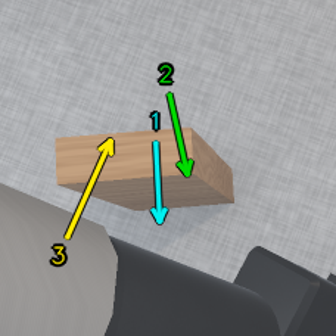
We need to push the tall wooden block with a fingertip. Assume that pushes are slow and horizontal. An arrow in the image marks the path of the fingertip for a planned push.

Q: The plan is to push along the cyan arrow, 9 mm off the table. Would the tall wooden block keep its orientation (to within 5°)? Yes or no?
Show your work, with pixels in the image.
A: The push goes from (155, 142) to (159, 221).
In the image, it goes mostly down.
The center of mass is at (158, 175). Projected to the push's height, it's at (179, 187).
The push's line passes left of the center of mass.
Pushing down, left of the center of mass, turns it counterclockwise.
Answer: No
